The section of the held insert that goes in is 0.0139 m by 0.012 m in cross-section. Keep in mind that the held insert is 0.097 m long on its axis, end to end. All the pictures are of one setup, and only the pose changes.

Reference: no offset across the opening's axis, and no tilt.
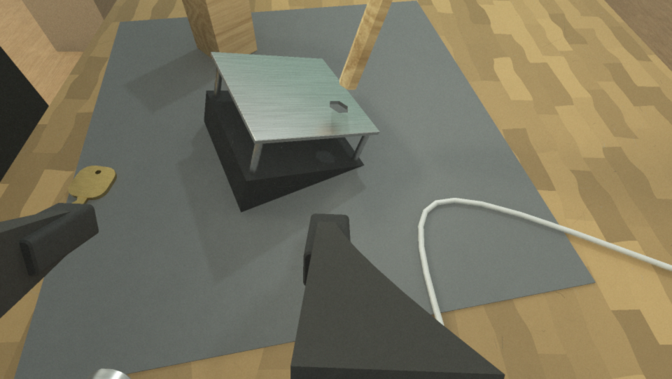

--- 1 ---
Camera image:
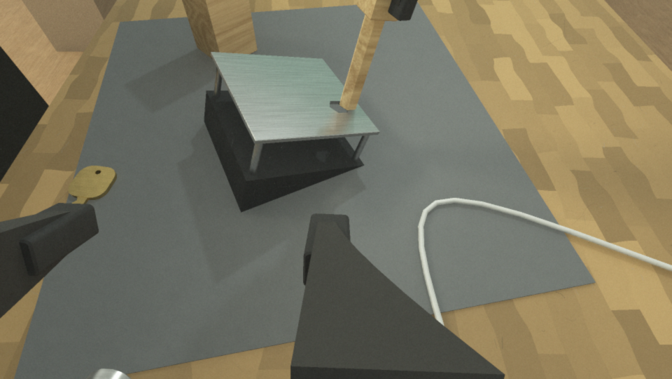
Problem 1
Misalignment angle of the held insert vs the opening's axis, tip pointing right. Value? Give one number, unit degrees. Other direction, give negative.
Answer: +4
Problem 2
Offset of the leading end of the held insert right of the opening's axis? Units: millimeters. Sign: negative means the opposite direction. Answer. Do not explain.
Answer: +6
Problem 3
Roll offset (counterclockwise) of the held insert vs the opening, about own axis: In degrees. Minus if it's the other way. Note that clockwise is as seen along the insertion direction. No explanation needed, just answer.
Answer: -2

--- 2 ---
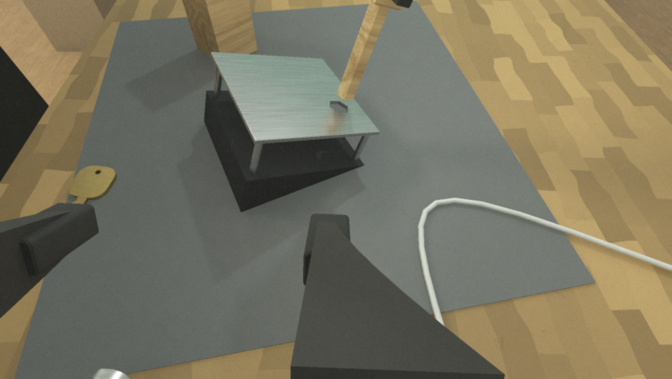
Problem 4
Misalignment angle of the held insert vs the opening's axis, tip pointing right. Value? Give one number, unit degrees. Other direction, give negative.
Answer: +1
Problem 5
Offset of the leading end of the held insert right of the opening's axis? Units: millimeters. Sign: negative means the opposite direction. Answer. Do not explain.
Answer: +1
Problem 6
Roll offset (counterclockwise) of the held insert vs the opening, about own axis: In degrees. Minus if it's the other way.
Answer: -7

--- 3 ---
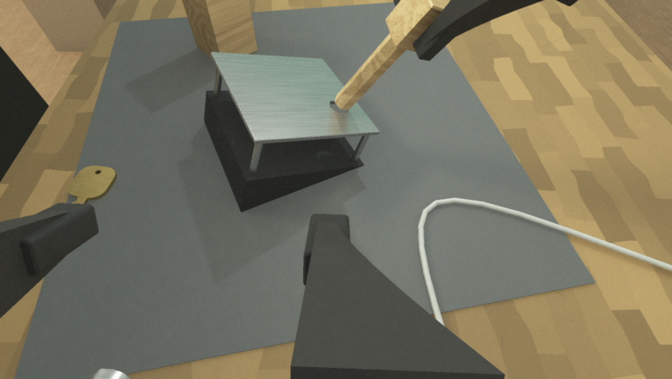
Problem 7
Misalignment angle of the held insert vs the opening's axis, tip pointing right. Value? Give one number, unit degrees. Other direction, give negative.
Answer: -16
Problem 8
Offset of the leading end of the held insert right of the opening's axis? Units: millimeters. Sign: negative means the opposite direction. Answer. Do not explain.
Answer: +1
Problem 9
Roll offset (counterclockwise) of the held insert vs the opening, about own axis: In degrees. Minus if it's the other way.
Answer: -3

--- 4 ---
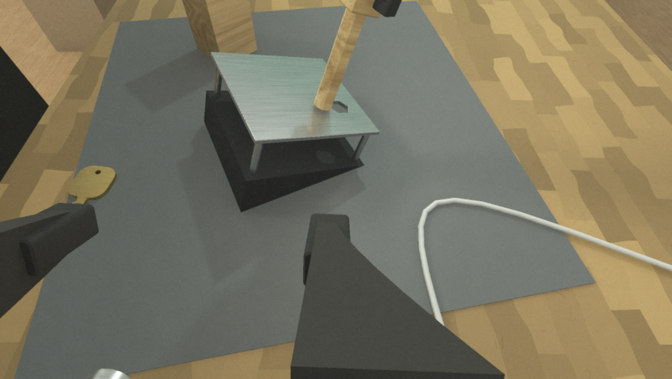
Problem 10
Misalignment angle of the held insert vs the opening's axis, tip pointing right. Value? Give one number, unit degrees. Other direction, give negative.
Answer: 0
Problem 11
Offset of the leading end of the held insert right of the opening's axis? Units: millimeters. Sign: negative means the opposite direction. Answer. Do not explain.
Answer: -11
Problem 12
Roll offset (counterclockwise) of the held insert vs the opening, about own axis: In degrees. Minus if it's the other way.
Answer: -2

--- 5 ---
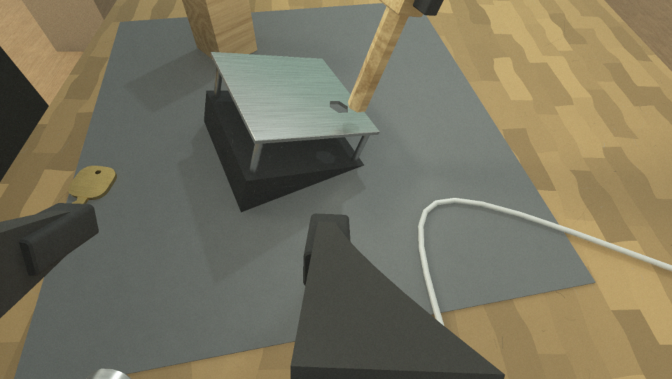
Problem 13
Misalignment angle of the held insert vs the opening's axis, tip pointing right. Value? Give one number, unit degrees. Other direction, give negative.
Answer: 0
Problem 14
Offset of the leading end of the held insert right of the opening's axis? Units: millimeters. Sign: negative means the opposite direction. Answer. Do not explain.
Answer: +12
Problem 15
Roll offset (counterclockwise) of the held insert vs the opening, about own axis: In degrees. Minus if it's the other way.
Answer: +6

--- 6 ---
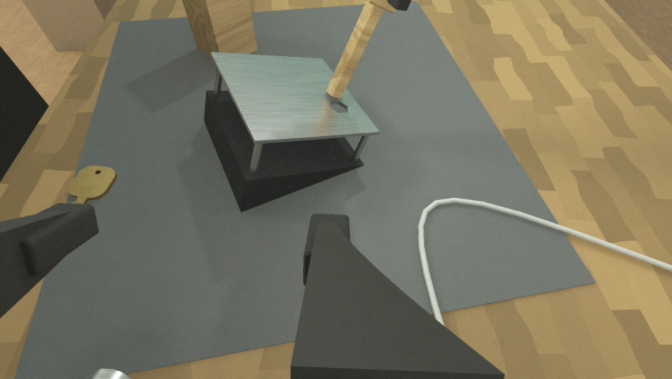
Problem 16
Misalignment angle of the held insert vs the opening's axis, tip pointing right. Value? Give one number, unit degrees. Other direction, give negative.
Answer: -5
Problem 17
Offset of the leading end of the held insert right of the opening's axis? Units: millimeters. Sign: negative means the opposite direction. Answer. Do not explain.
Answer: -7
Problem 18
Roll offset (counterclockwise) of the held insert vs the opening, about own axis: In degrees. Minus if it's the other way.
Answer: -14

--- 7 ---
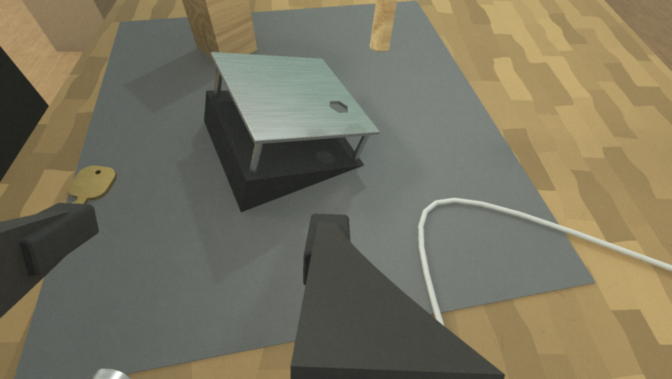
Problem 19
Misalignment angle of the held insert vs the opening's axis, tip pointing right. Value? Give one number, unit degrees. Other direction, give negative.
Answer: +15
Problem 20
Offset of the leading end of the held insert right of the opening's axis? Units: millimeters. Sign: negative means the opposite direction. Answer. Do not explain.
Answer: +11
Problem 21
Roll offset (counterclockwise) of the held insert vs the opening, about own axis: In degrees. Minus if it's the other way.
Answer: 0
